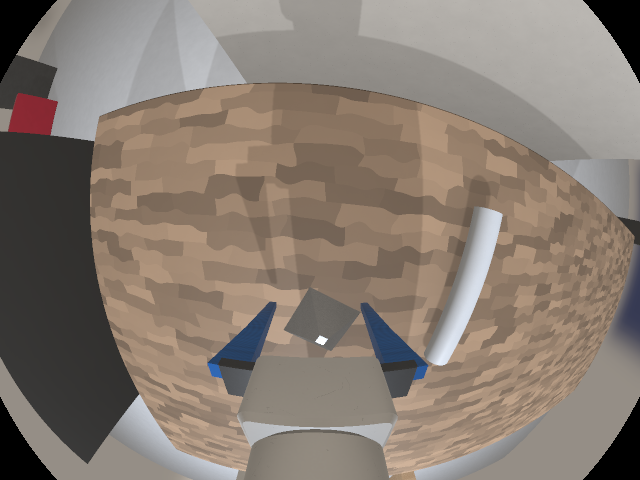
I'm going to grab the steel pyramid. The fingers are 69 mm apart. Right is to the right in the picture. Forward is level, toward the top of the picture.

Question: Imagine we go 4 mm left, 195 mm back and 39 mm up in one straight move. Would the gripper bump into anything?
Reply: No
